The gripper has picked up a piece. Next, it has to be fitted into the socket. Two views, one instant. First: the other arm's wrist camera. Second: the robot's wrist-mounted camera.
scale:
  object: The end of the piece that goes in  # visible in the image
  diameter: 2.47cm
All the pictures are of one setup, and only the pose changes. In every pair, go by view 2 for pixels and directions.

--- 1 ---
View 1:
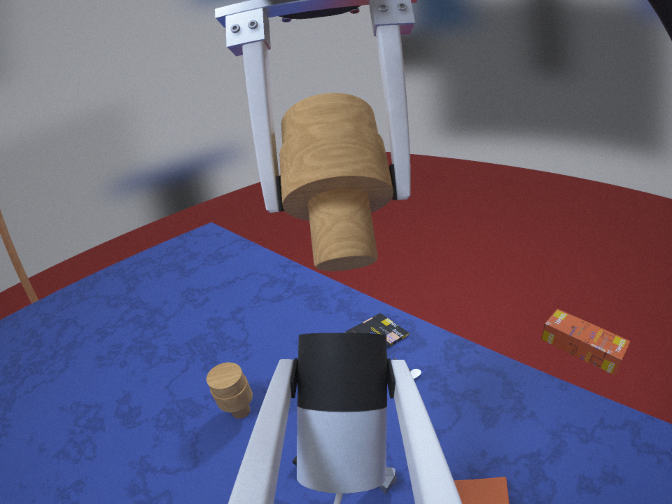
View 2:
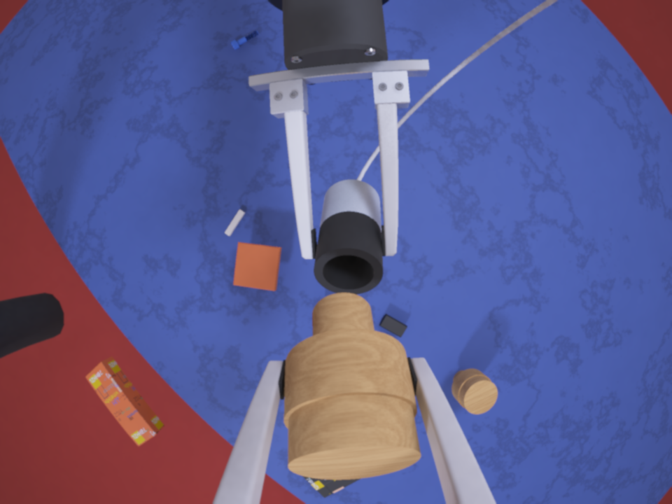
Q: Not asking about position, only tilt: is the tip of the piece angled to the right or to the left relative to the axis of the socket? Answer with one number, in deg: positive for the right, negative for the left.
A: -7
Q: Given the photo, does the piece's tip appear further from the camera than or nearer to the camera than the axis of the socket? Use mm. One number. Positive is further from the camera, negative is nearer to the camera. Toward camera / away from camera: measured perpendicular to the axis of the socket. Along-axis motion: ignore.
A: -6.0
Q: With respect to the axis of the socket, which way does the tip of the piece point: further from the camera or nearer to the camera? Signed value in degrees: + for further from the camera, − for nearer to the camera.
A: +4
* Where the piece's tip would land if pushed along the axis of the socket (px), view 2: (344, 264)
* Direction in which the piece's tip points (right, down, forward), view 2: [-0.06, -0.65, 0.75]

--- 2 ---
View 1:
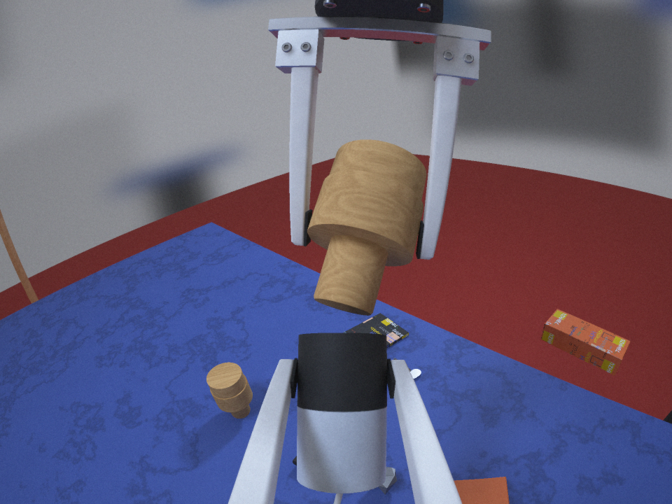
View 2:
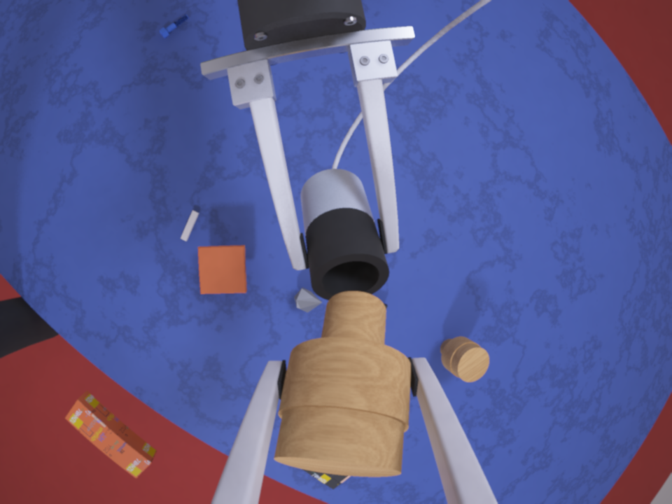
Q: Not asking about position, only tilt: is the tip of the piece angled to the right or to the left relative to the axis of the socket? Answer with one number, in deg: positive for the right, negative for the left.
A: +15
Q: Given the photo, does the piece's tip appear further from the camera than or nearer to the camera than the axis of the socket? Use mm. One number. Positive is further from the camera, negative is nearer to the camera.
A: +3.4
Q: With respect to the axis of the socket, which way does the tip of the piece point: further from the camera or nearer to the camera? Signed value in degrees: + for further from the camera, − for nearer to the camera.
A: +3
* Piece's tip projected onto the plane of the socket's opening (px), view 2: (351, 284)
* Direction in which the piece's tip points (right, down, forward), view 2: [0.12, -0.75, 0.65]
